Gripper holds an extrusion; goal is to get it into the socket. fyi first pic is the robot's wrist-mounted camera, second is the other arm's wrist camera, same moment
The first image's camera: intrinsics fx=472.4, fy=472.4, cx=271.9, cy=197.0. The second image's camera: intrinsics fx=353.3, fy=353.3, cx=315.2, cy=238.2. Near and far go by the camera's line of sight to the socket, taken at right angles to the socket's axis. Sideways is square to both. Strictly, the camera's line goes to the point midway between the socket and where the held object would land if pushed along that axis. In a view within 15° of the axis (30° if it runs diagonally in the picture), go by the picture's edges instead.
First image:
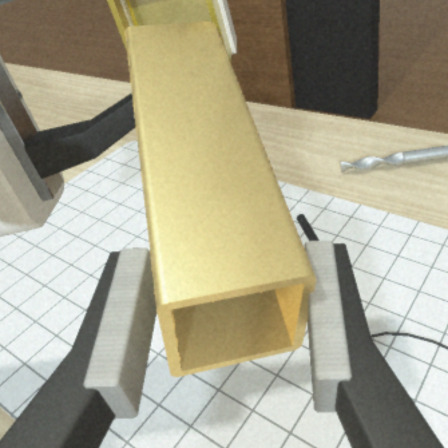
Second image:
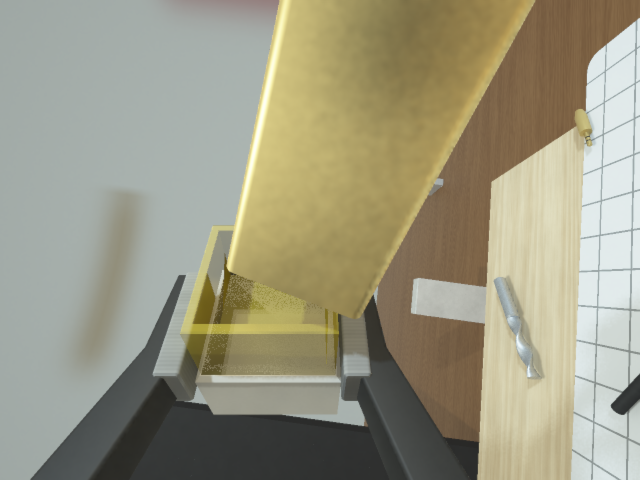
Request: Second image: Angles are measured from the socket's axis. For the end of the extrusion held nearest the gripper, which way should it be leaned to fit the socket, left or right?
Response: left
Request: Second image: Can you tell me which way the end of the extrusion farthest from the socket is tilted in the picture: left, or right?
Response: Right
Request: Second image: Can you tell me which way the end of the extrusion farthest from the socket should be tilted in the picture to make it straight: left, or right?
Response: Left
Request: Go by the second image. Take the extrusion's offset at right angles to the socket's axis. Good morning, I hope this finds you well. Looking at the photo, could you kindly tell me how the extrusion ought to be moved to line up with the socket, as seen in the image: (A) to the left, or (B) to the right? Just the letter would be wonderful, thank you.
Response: A
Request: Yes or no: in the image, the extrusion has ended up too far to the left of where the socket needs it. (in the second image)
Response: No
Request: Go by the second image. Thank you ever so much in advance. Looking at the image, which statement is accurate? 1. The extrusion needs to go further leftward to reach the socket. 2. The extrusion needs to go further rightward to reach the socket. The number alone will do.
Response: 1
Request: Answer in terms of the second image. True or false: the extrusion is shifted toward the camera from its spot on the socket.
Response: True
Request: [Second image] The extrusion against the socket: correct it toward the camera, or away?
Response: away
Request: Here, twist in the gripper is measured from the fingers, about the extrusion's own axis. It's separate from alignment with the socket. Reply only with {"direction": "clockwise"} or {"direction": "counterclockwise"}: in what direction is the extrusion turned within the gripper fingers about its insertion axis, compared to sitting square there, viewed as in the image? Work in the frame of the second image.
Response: {"direction": "clockwise"}
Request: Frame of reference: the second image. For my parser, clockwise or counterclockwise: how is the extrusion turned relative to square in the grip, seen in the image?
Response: clockwise
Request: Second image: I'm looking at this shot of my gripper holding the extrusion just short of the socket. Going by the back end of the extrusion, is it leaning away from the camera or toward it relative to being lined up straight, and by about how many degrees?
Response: Away from the camera, 7°
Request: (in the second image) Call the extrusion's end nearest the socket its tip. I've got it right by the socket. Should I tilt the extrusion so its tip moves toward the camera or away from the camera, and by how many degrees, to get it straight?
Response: Tip away from the camera, 7°
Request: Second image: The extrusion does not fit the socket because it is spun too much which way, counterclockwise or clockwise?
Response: clockwise
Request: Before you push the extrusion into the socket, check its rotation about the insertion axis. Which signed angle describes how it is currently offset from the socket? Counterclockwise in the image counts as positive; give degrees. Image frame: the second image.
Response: -14°
